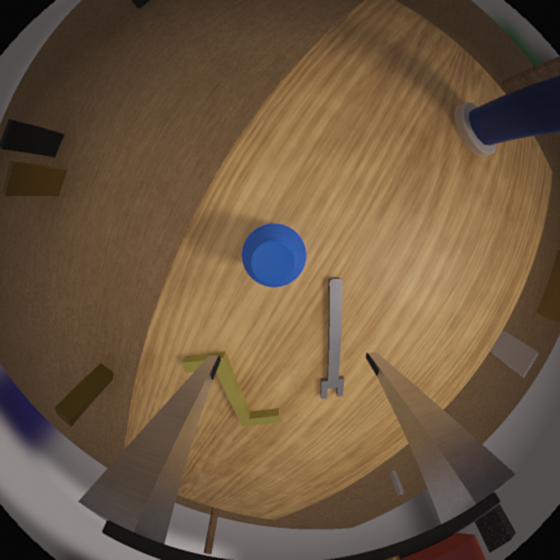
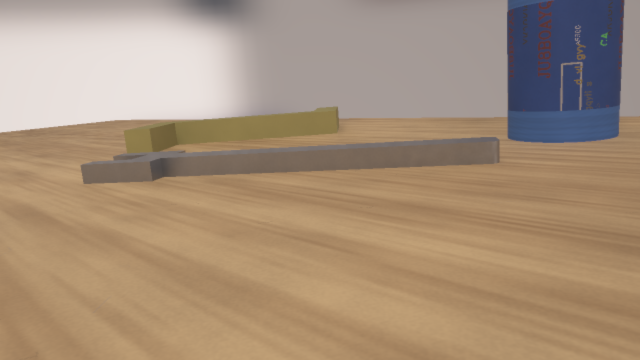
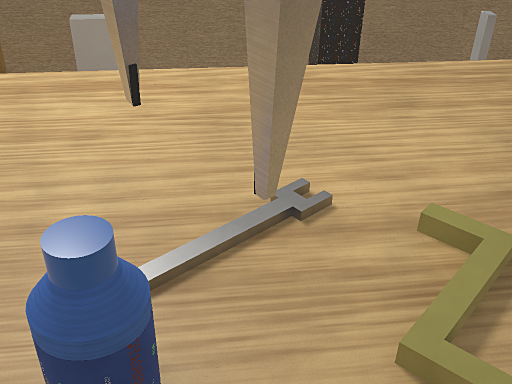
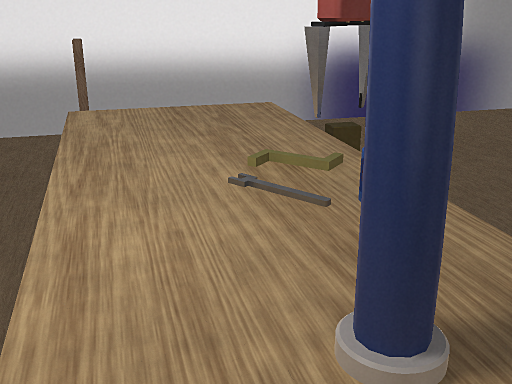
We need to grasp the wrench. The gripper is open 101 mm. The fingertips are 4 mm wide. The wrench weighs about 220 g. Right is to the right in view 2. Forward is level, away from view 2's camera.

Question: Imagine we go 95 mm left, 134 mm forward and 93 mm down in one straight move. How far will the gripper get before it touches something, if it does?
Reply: All the way
